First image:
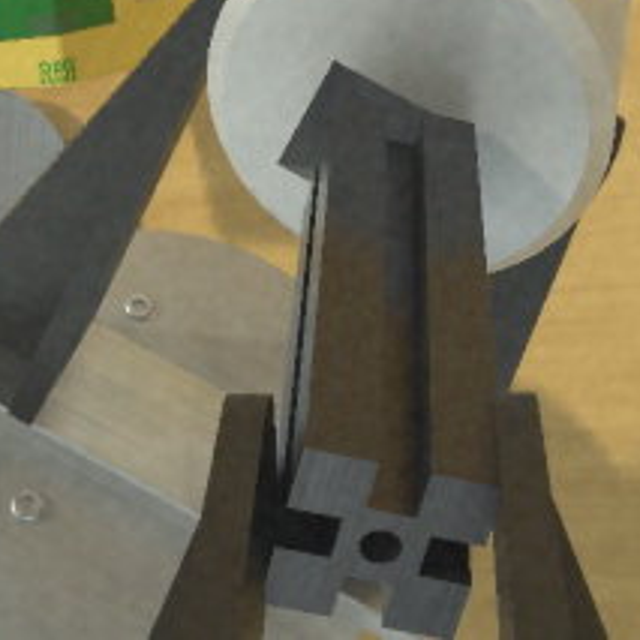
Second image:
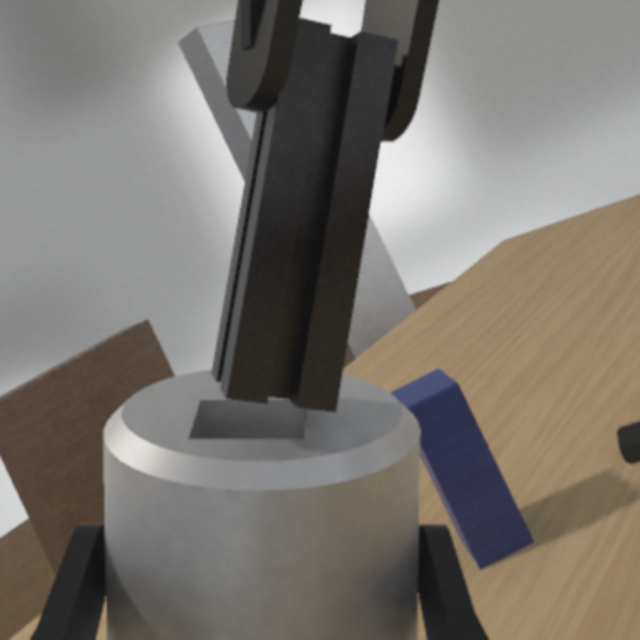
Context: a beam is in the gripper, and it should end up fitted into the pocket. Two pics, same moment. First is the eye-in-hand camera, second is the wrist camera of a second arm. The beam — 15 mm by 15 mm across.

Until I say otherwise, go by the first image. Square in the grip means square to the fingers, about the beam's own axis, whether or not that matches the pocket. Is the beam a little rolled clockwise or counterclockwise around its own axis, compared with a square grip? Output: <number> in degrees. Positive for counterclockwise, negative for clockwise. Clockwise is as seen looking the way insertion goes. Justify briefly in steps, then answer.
Across its tip, its midline runs from (319, 152) to (456, 182)
Square in the fingers, that would run from (317, 168) to (458, 166)
So it's rolled about 15° clockwise
So: -15
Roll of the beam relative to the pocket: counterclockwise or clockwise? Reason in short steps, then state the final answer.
Across its tip, its midline runs from (319, 152) to (456, 182)
Matched to the pocket, that would run from (324, 140) to (450, 194)
So it's rolled about 12° counterclockwise
So: counterclockwise
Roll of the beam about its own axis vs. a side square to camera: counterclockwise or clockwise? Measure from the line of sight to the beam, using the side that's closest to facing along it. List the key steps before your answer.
Across its tip, its midline runs from (319, 152) to (456, 182)
Square to the camera, that would run from (317, 166) to (458, 168)
So it's rolled about 13° clockwise
So: clockwise
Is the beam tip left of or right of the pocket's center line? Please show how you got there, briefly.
Tip at (388, 167), pocket at (367, 146)
Gap along the axis ≈ 3.3 mm
Pushed straight in, it lands at (394, 150)
Its miss has a component of 26.7 px right
Scale that way ≈ 9.22 px/mm
Offset = 26.7 / 9.22 = 2.9 mm
So: right
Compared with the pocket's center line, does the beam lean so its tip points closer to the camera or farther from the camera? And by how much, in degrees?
farther, 5 degrees
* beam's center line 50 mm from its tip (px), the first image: (380, 541)
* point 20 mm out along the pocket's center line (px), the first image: (320, 259)
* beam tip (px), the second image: (270, 391)
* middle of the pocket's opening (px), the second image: (250, 418)
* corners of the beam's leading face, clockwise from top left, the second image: (211, 373), (308, 385), (336, 412), (225, 398)
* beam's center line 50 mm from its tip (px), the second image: (330, 42)
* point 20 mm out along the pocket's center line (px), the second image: (250, 274)
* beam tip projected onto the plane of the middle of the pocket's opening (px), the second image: (270, 414)
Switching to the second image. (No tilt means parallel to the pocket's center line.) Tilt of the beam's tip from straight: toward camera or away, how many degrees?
Toward, 6°
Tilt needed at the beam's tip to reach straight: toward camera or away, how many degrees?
Away, 6°
